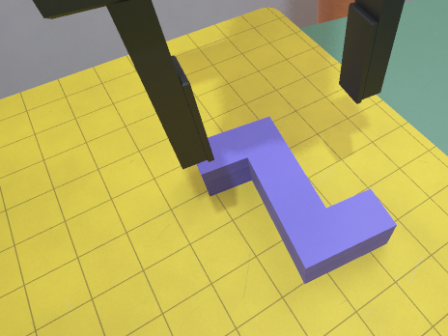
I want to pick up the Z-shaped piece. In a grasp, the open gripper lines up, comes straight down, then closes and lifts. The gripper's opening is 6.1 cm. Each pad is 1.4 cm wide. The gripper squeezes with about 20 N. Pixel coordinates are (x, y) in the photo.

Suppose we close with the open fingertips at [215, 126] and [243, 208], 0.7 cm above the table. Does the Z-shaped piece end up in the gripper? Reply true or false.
true
